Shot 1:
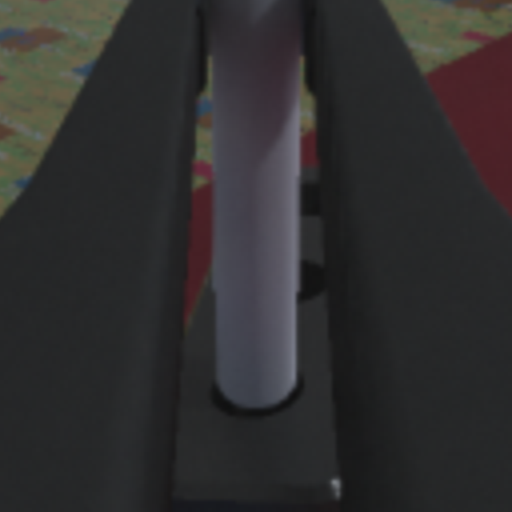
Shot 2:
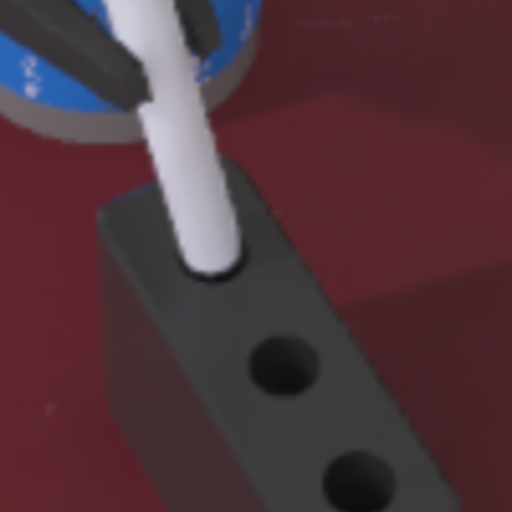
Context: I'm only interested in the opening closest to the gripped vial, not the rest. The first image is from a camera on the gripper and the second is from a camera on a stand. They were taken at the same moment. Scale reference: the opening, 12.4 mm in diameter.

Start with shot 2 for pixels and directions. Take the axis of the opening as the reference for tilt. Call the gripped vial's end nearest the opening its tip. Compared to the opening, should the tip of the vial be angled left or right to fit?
Left.

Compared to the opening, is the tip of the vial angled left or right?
Right.

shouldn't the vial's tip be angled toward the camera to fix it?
no
